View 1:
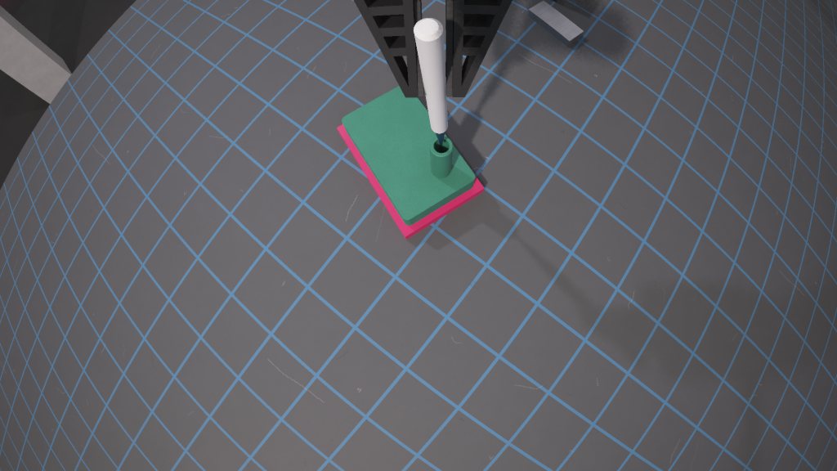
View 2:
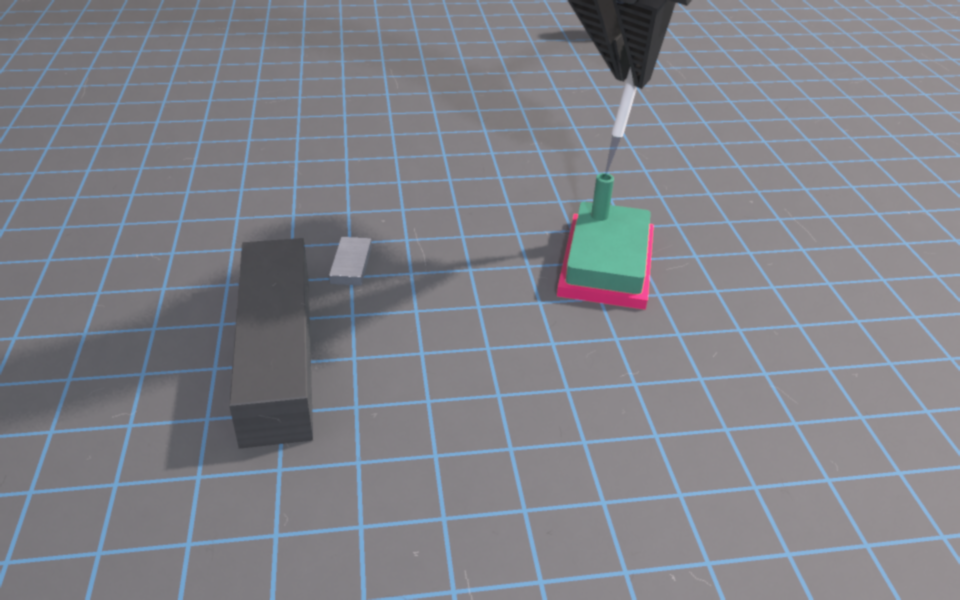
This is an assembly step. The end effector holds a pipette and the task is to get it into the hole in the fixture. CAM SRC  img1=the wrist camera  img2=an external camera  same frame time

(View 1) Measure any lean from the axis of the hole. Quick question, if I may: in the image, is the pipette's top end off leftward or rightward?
It is off 2.0° leftward.
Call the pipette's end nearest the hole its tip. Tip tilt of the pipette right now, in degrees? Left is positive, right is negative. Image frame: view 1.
-2.0°
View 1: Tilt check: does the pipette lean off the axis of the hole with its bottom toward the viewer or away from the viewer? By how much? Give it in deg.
9.8° away
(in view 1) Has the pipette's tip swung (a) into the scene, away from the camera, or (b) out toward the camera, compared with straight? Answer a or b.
a
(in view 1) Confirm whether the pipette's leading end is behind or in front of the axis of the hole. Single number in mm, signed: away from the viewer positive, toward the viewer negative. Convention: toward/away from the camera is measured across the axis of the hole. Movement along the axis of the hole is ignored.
+0.1
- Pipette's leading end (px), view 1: (441, 144)
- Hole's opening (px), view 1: (441, 145)
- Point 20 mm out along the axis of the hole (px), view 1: (441, 124)
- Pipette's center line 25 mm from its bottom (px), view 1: (439, 126)
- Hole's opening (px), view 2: (605, 177)
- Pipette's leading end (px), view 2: (605, 175)
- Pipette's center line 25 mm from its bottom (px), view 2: (616, 136)
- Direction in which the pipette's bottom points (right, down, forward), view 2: [-0.18, 0.82, 0.54]
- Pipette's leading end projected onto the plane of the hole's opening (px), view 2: (605, 177)
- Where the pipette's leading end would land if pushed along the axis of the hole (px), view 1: (441, 145)
